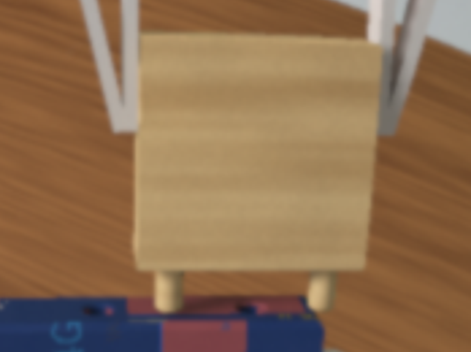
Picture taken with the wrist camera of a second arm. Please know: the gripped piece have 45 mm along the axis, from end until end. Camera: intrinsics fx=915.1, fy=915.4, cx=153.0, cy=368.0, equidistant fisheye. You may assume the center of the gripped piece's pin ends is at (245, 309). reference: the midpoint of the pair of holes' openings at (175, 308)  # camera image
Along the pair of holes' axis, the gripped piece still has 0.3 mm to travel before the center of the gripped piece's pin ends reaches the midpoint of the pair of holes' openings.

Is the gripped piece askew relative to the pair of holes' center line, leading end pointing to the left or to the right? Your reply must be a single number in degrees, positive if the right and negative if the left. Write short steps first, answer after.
Leading end at (245, 309)
30 mm back along its center line: (255, 132)
If it were straight, that would be at (253, 132)
The difference has a component of 2.0 px to the right
At about 6.33 px/mm, that's 2.0 / 6.33 = 0.3 mm
Its rear end leans asin(0.3 / 30) = 1° that way, so its leading end points to the left
So: -1
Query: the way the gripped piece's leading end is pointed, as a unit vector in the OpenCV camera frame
[-0.02, 0.91, 0.42]
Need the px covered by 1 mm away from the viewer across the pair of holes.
2.2
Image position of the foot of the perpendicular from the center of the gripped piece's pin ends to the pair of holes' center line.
(175, 306)
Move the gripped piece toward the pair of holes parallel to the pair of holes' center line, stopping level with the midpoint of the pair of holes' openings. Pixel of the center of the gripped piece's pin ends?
(245, 310)
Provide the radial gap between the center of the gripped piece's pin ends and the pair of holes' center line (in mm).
11.9 mm
